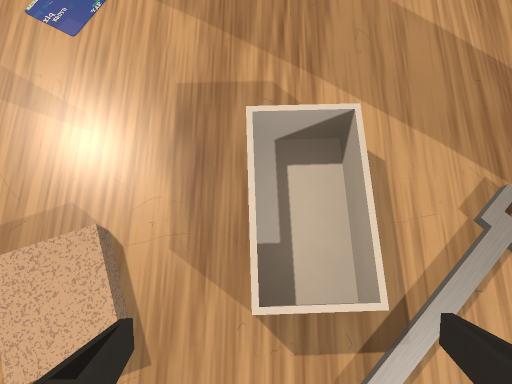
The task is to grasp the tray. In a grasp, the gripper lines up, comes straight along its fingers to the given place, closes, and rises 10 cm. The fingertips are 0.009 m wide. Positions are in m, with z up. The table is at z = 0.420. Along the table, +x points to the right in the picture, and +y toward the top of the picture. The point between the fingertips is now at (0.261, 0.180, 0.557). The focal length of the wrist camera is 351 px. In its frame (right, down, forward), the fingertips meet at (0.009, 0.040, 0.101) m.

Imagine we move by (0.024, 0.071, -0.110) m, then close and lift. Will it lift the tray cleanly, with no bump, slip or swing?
Yes

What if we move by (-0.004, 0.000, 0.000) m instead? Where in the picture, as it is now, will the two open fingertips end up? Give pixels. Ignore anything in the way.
(120, 333) and (427, 328)

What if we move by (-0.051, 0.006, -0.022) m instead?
(9, 309) and (262, 305)
